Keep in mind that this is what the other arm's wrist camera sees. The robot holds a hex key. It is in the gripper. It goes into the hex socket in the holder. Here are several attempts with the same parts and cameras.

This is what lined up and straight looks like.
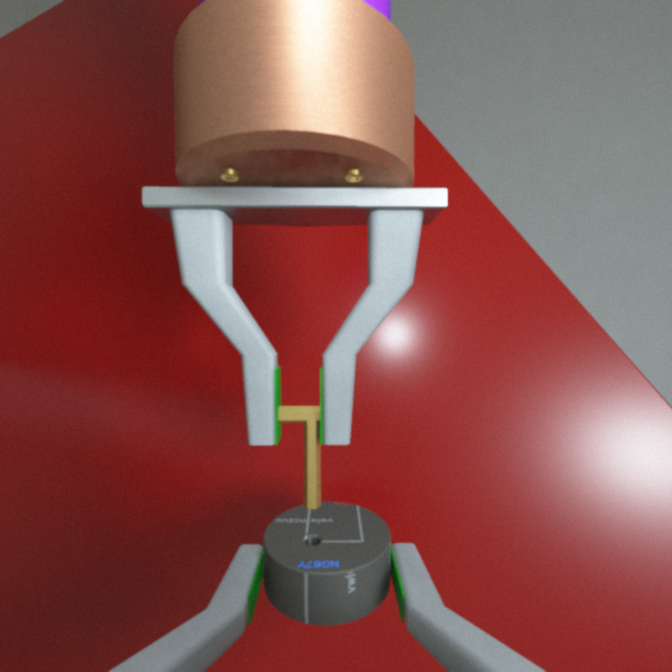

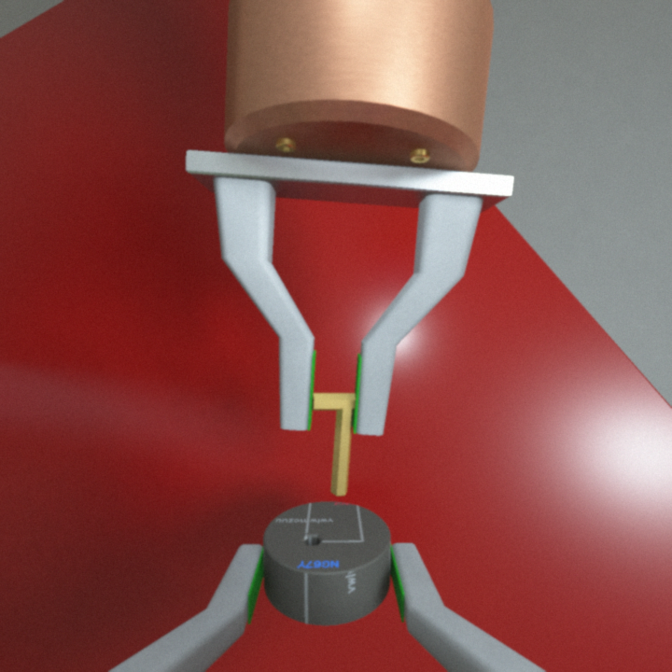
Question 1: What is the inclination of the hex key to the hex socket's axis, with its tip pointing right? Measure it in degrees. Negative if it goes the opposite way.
-4
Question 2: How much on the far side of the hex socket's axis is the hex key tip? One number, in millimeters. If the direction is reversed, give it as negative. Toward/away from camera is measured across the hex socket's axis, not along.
0
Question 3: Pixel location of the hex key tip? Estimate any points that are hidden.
[338, 492]
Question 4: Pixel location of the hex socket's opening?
[312, 539]
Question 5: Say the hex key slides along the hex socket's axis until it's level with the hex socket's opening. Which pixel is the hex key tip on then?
[338, 539]
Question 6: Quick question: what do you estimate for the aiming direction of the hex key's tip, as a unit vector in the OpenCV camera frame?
[-0.07, 0.99, 0.12]

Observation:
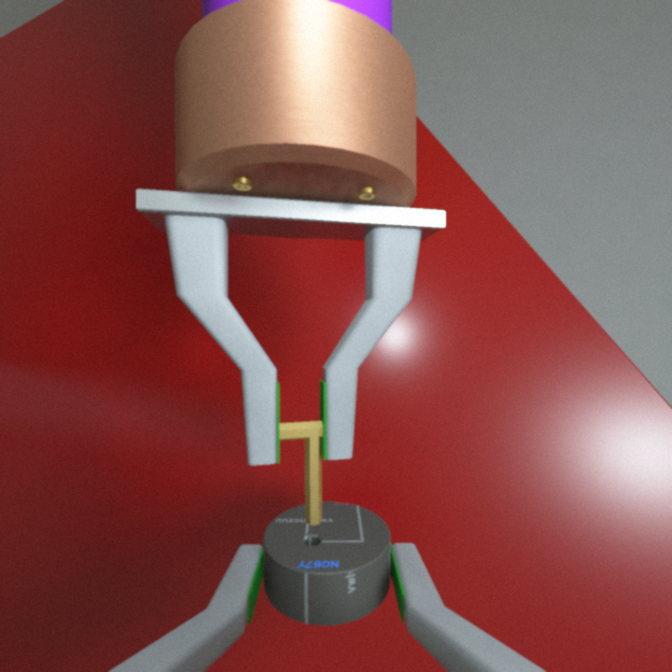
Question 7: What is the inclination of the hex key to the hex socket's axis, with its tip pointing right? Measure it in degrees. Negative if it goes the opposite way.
0
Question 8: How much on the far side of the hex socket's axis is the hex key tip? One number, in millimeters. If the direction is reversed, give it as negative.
-2
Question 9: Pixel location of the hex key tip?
[313, 521]
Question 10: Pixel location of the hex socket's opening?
[312, 539]
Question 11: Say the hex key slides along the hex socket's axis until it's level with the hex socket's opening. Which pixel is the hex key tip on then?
[313, 542]
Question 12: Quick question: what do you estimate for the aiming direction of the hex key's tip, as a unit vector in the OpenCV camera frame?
[0.00, 1.00, 0.09]

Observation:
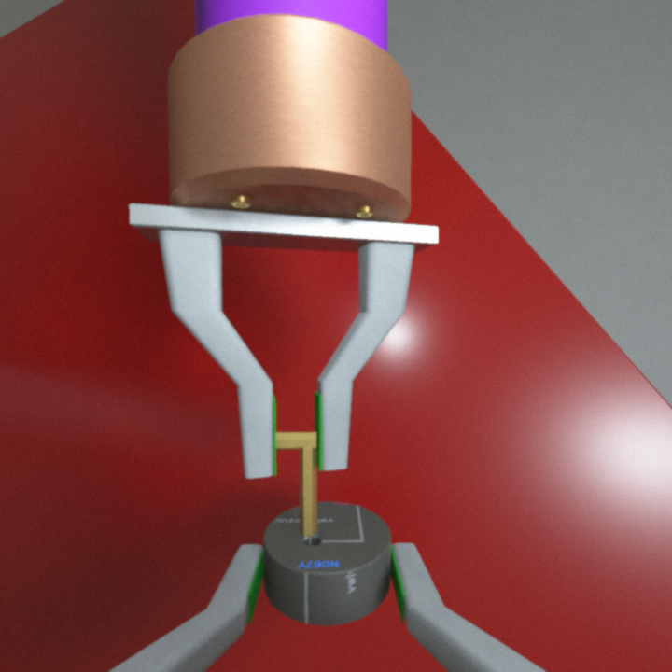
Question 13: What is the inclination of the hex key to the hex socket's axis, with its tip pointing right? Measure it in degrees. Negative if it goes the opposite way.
0
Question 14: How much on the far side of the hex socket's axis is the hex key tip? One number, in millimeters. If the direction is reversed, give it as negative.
-1
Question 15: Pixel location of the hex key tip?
[308, 532]
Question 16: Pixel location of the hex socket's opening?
[312, 539]
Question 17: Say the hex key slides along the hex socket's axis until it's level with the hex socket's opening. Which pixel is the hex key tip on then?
[308, 541]
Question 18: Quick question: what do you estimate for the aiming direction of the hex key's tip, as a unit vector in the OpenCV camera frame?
[0.00, 1.00, 0.04]

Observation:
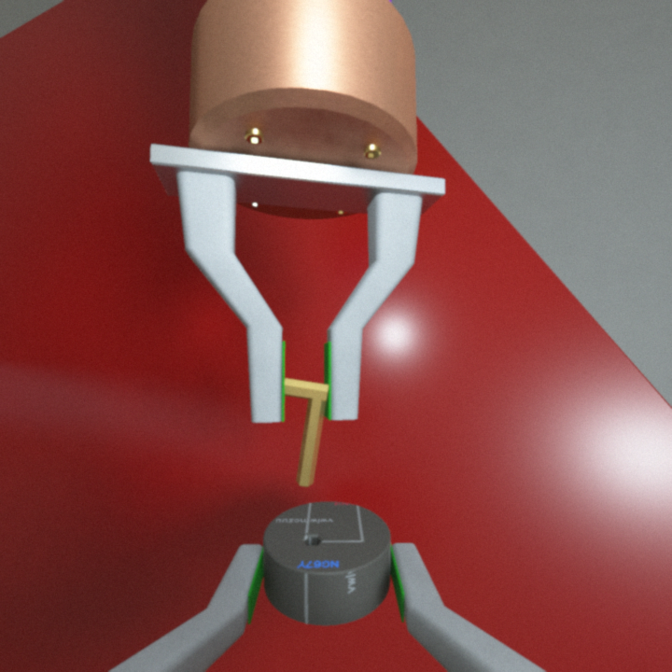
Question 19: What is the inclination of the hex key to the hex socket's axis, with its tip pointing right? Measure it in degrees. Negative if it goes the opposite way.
-8
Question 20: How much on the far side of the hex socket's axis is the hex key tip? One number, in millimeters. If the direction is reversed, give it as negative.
-2
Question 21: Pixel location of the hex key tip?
[304, 482]
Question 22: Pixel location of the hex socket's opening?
[312, 539]
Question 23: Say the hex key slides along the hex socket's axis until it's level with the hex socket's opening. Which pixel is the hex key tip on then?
[304, 543]
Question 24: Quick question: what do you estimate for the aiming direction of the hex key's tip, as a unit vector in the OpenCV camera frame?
[-0.16, 0.98, 0.15]

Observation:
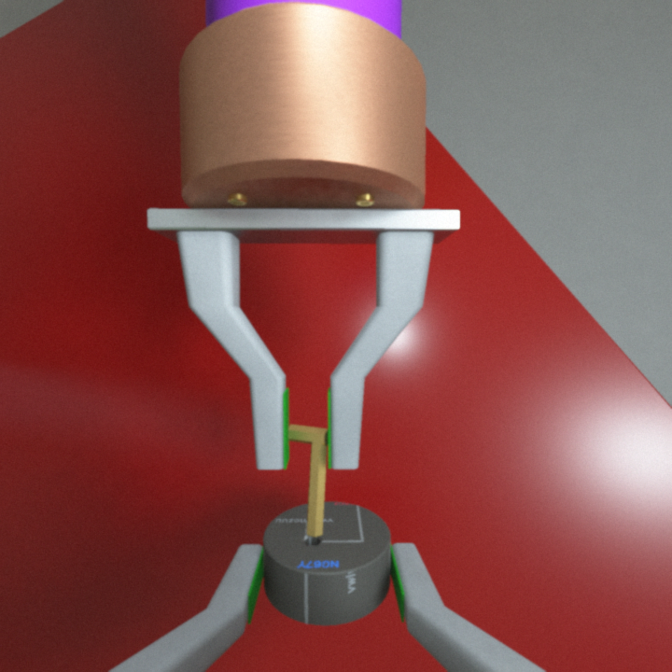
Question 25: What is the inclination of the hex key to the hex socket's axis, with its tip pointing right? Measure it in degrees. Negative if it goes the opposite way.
-3
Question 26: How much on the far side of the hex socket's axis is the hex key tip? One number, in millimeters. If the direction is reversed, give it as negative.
-4
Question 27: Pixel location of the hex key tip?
[314, 533]
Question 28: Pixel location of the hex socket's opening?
[312, 539]
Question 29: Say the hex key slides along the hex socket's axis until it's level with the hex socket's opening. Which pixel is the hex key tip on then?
[314, 547]
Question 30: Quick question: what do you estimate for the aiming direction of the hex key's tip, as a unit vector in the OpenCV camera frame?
[-0.05, 1.00, -0.06]

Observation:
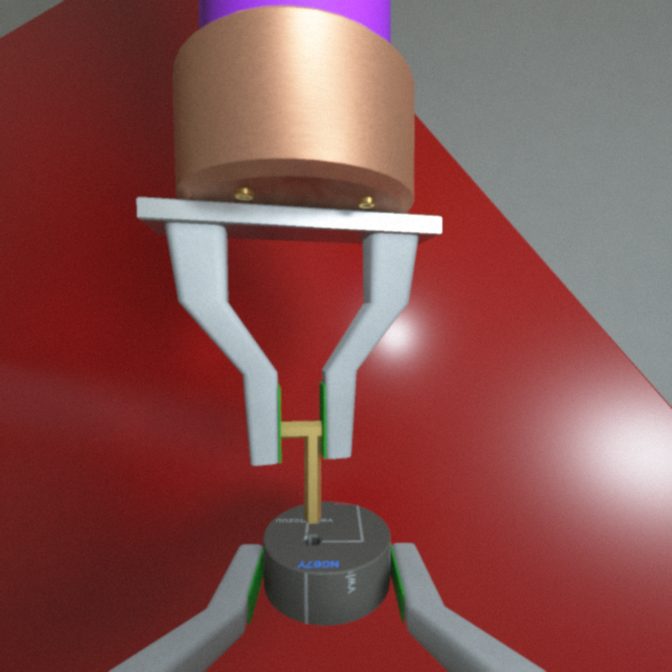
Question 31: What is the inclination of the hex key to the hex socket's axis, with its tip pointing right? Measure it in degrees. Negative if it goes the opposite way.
0
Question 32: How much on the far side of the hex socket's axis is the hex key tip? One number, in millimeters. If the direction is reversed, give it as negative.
2
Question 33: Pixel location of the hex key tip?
[312, 520]
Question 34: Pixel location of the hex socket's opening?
[312, 539]
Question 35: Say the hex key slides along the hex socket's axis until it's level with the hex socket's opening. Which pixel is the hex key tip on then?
[312, 537]
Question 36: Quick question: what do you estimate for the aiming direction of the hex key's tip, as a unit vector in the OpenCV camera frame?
[0.00, 1.00, 0.02]

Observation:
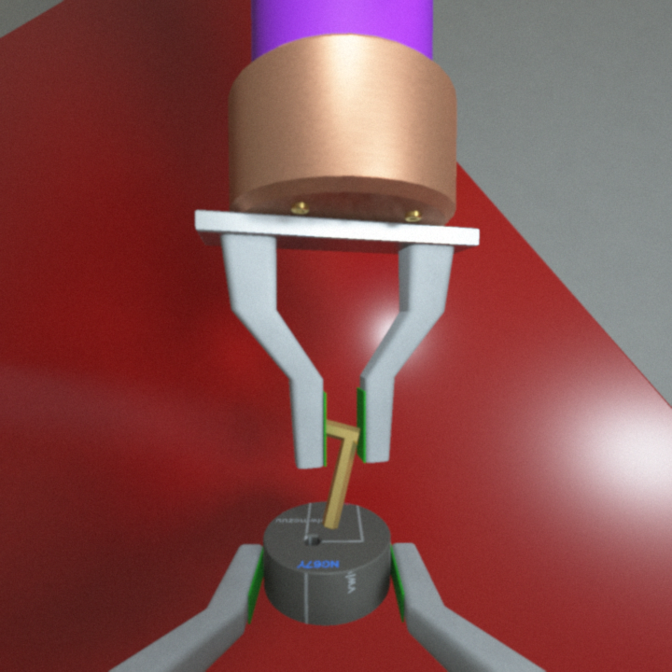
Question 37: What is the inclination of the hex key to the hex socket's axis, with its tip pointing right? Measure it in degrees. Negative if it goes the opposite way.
-14
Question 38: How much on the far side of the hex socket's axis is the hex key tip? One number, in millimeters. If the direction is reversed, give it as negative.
0
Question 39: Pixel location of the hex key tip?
[329, 526]
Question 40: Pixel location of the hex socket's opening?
[312, 539]
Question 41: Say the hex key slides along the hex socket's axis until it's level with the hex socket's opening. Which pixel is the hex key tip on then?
[329, 538]
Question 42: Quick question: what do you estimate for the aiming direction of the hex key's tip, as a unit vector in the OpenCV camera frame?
[-0.24, 0.96, -0.14]
